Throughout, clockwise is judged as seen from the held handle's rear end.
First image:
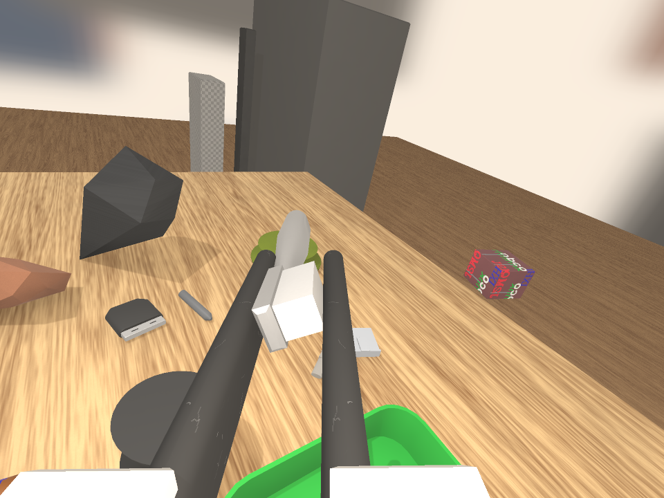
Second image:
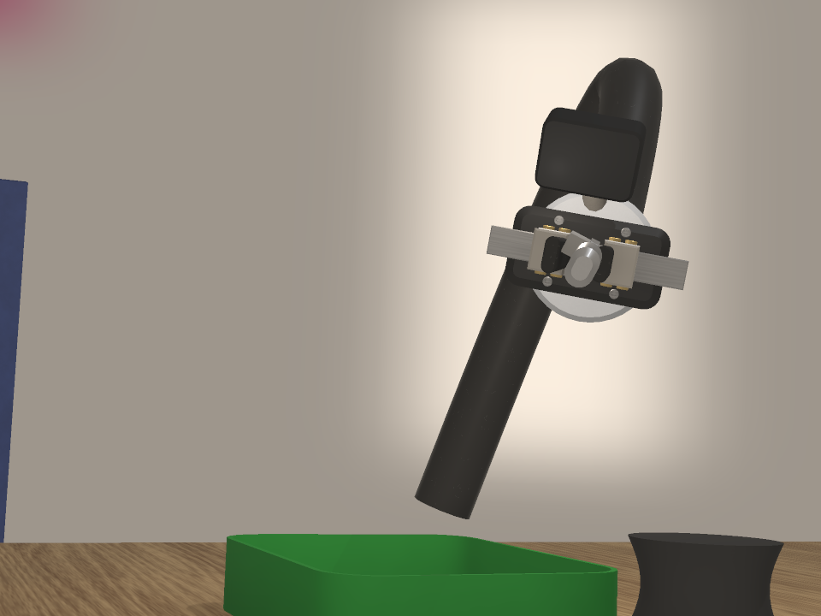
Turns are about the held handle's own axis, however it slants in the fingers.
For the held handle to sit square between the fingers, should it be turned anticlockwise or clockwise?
Clockwise
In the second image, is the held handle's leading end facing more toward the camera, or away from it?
Toward
